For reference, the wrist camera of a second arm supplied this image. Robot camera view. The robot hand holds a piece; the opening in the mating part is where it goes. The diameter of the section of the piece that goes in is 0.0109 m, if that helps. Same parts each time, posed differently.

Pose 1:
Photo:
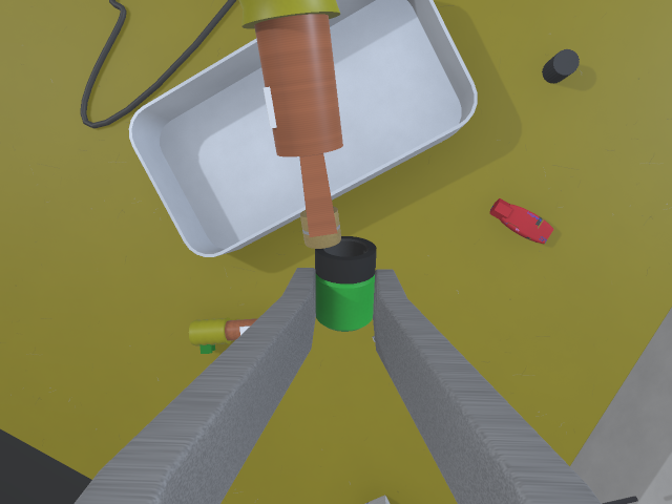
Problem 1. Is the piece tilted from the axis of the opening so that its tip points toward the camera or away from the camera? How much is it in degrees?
toward, 1°

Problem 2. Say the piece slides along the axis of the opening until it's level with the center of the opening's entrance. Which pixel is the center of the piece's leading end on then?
(323, 244)

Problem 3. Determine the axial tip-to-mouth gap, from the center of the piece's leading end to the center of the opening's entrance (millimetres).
0.9 mm

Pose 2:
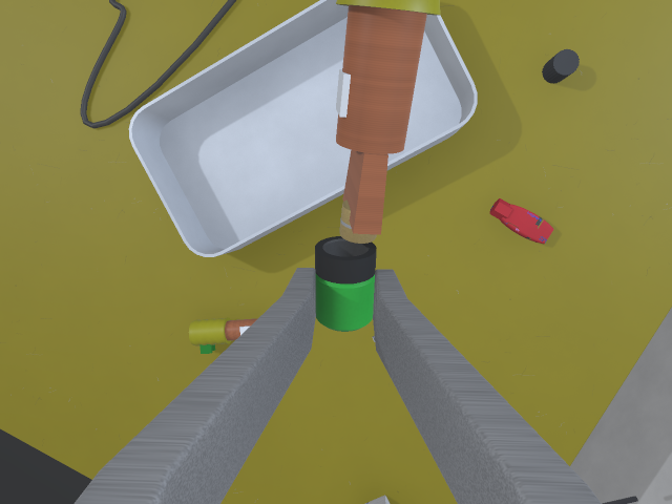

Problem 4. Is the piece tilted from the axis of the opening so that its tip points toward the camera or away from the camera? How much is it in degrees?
away, 4°

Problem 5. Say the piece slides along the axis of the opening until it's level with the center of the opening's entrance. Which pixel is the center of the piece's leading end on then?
(357, 244)

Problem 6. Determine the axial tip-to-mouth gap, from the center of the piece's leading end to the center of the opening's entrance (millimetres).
2.8 mm

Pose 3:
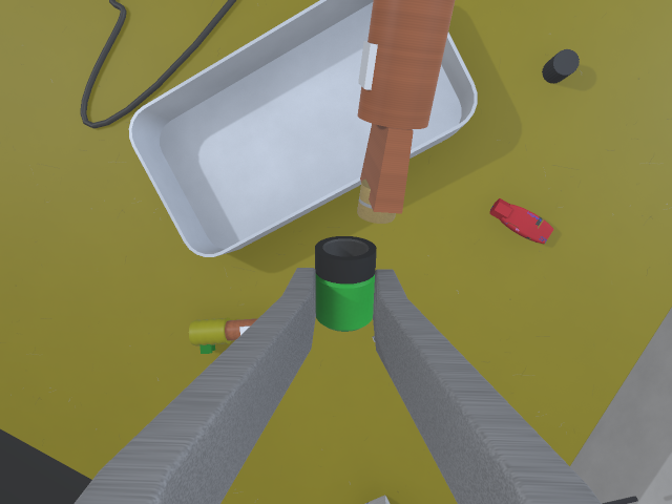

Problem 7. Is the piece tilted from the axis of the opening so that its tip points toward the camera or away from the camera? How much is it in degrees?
away, 5°

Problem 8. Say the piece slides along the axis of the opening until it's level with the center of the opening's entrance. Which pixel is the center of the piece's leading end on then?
(374, 245)

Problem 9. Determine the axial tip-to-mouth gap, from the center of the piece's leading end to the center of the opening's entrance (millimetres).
9.2 mm
